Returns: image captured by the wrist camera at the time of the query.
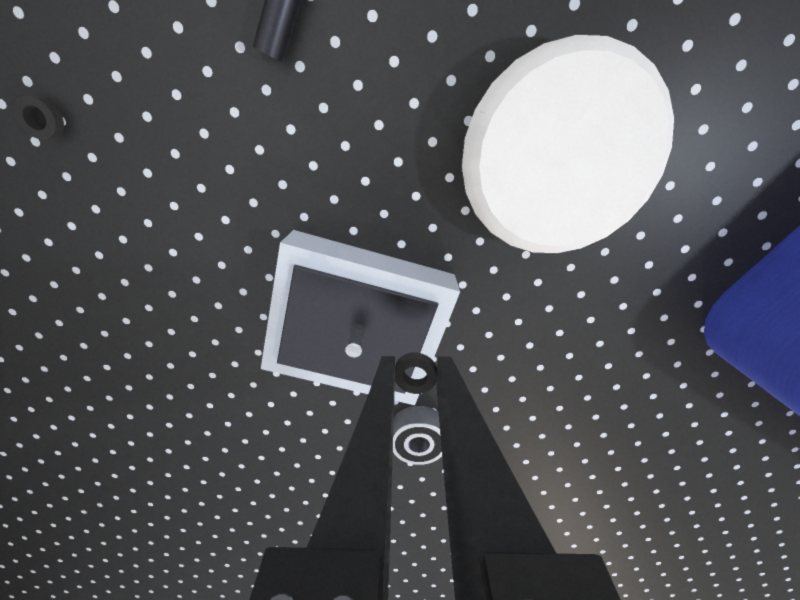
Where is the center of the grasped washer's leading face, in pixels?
(416, 369)

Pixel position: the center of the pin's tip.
(353, 350)

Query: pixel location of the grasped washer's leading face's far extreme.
(413, 385)

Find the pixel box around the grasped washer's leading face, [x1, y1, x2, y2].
[395, 351, 437, 386]

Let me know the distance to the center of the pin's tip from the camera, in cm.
13.8 cm

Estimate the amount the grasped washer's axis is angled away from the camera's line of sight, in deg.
37.3°

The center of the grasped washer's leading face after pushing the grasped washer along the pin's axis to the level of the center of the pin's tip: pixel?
(415, 350)

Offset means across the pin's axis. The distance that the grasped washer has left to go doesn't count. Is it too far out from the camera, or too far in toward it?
Too far in toward the camera, 2.2 mm.

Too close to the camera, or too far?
Too close.

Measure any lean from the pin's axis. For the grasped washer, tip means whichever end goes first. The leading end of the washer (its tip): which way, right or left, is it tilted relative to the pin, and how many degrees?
Right, 6.2°

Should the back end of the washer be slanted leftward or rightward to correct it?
It should be slanted rightward.

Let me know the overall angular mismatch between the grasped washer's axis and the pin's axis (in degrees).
6.2°

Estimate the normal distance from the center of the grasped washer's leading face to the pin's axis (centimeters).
2.28 cm
